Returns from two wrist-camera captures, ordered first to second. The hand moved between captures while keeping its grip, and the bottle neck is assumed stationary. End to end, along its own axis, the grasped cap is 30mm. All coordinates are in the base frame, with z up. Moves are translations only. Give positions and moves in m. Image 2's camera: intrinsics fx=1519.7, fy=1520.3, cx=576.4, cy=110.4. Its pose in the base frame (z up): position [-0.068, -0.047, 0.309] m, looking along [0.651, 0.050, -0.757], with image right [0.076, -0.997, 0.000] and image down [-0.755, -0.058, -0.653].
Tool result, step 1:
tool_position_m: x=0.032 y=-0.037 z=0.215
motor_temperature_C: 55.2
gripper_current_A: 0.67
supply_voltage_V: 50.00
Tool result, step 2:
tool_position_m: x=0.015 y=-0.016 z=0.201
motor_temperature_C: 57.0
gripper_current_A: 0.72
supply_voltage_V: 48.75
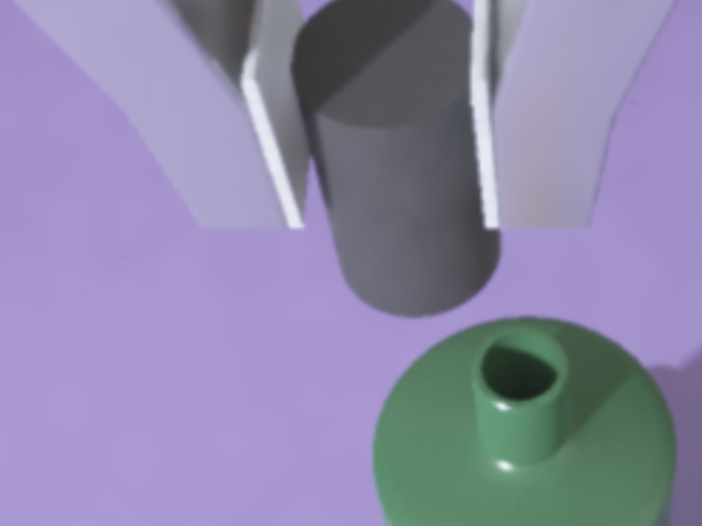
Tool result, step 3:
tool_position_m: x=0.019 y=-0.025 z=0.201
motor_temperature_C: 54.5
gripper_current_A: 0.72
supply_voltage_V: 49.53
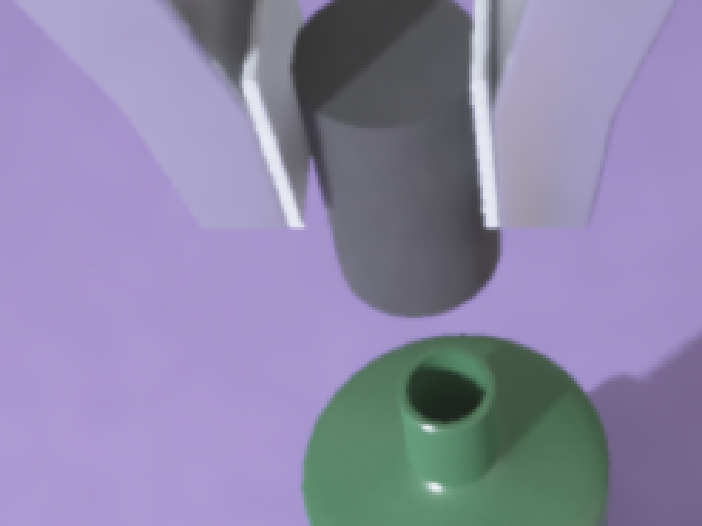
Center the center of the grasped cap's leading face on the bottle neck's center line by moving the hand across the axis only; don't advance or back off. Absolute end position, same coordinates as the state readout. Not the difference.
x=0.021 y=-0.025 z=0.201
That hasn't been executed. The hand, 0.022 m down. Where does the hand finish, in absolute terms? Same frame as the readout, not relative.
x=0.019 y=-0.025 z=0.179
